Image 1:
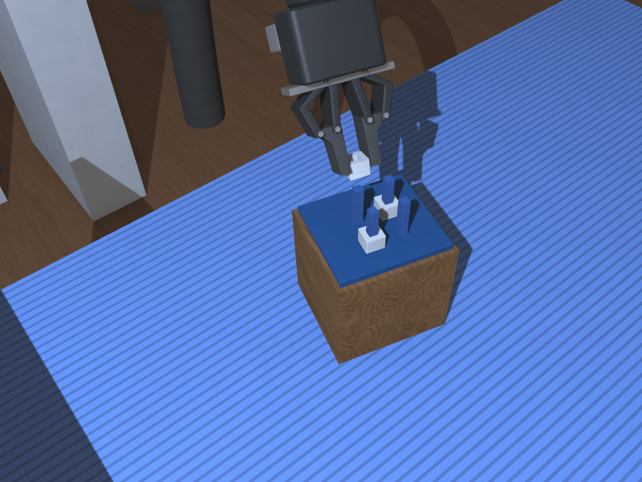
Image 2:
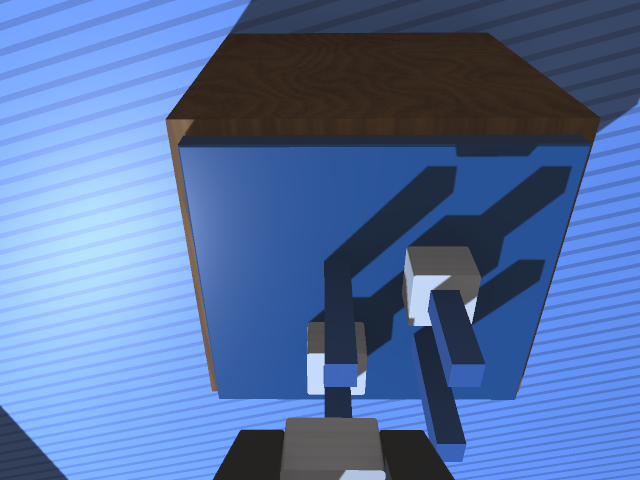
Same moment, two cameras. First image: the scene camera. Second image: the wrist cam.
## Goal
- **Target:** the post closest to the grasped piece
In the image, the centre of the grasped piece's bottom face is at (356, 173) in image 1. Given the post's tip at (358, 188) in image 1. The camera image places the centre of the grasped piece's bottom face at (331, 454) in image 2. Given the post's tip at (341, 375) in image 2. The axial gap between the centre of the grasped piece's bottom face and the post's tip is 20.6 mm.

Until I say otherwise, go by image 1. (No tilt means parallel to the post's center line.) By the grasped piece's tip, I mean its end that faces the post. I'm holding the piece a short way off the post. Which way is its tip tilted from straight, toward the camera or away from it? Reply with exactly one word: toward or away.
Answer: toward

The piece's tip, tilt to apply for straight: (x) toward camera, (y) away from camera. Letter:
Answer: y

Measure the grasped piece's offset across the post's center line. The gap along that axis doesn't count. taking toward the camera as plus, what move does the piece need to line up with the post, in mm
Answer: -2 mm

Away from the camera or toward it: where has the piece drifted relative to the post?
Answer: Toward it

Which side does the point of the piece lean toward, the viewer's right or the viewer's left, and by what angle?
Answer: The viewer's right, 6°

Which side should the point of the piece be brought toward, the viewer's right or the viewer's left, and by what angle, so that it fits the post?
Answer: The viewer's left, 6°
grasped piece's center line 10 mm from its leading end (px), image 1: (355, 163)
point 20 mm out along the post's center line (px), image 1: (358, 171)
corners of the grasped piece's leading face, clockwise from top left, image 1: (342, 171), (361, 165), (371, 174), (350, 180)
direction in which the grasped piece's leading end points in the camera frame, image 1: [0.12, 0.81, 0.57]
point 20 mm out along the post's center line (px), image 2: (343, 447)
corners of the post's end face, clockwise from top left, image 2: (324, 364), (357, 364), (356, 386), (324, 386)
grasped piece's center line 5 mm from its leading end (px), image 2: (331, 471)
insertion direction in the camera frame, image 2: [0.01, -0.54, 0.84]
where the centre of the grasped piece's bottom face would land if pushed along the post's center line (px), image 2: (330, 379)
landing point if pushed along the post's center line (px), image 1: (356, 190)

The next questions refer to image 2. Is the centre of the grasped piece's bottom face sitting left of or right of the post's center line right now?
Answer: left

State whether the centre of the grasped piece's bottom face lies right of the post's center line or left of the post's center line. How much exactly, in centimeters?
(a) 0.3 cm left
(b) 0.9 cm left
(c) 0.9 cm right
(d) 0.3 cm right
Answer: a
